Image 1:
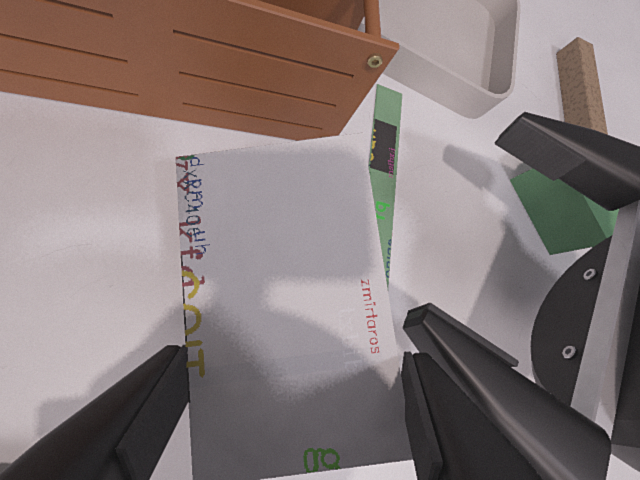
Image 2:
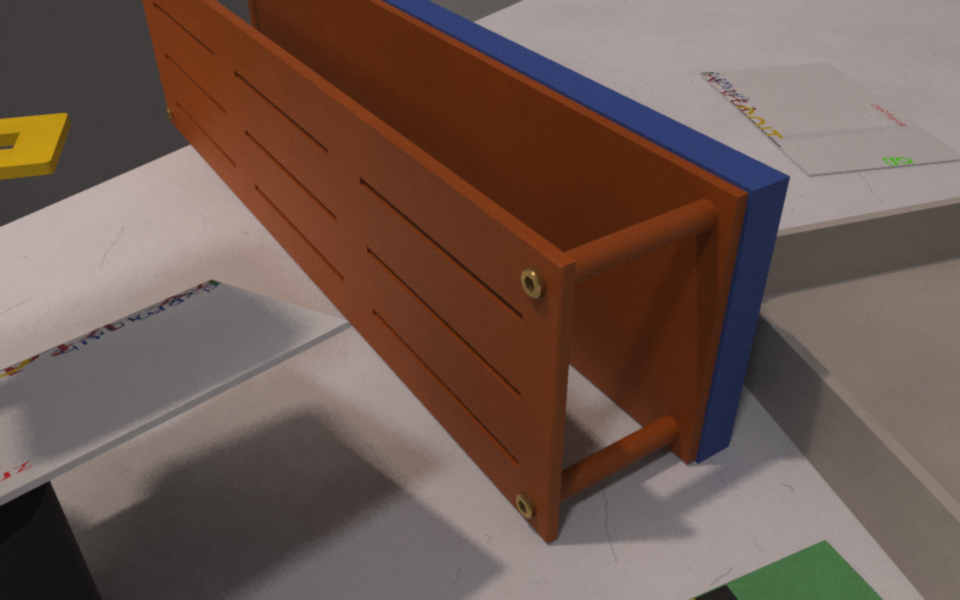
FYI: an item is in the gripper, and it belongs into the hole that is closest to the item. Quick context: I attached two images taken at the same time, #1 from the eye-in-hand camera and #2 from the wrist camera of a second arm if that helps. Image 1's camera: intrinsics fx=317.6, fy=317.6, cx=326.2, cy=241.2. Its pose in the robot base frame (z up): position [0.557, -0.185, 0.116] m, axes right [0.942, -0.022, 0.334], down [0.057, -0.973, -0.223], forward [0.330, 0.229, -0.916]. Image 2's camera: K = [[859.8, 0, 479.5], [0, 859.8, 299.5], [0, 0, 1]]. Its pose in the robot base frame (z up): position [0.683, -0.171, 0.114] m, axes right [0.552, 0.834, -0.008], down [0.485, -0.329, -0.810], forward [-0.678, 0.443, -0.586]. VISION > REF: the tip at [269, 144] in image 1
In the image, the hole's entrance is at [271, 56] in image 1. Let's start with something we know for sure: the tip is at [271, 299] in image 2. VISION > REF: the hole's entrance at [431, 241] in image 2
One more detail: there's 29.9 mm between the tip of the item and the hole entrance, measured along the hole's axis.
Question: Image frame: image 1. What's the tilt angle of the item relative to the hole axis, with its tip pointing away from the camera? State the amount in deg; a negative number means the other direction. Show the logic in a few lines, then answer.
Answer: If it were straight, the item would be seen about 60° from end-on
It's seen about 63° from end-on
Its back end leans 63 - 60 = 3° further from the camera, so its tip points nearer to the camera
So: -3

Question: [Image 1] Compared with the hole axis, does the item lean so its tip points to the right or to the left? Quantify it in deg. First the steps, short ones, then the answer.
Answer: Tip at [269, 144]
50 mm back along its center line: [288, 322]
If it were straight, that would be at [265, 325]
The difference has a component of 22.8 px to the right
At about 3.95 px/mm, that's 22.8 / 3.95 = 5.8 mm
Its back end leans asin(5.8 / 50) = 7° that way, so its tip points to the left
So: Left, 7°

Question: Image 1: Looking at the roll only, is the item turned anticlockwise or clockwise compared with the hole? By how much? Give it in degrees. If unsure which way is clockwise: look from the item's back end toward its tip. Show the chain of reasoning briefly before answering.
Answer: Across its tip, its midline runs from [180, 156] to [357, 133]
Matched to the hole, that would run from [170, 140] to [350, 148]
So it's rolled about 21° anticlockwise
So: Anticlockwise, 21°

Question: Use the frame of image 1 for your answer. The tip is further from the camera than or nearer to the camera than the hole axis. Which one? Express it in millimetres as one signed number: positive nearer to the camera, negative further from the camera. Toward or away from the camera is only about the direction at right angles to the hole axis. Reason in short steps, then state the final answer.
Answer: Image 1: tip at [269, 144], hole at [271, 56]
Image 2: tip at [271, 299], hole at [431, 241]
Let g be the gap along the axis, d the offset away from image 1's camera, and s the offset to the right in image 1
s ≈ -0.1 mm
In image 1 it looks 22.1 mm out along the axis: 0.73 g + 0.68 d = 22.1
In image 2 it looks 0.3 mm across the axis (down is positive): 0.89 d + 0.45 s = 0.3
Solving: g = 29.9 mm, d = 0.4 mm
So: -0.4
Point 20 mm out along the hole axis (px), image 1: [270, 113]
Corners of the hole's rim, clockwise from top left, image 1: [175, 29], [352, 74], [350, 78], [175, 35]
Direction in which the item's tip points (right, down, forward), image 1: [-0.13, -0.98, 0.16]
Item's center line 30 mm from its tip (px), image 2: [86, 384]
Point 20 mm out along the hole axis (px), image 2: [327, 277]
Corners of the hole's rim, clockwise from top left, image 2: [360, 177], [520, 313], [520, 322], [361, 185]
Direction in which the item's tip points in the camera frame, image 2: [0.76, -0.41, 0.51]
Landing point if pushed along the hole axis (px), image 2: [431, 243]
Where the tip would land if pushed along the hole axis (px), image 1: [271, 57]
